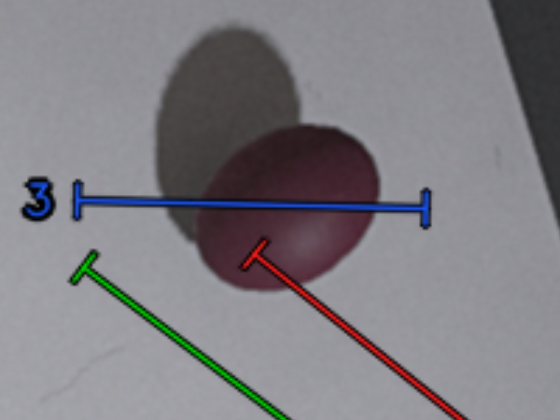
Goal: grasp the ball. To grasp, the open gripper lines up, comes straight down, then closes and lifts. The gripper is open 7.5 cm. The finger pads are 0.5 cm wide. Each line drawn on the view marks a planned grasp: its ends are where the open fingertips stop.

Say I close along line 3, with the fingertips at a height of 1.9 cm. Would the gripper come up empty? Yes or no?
No
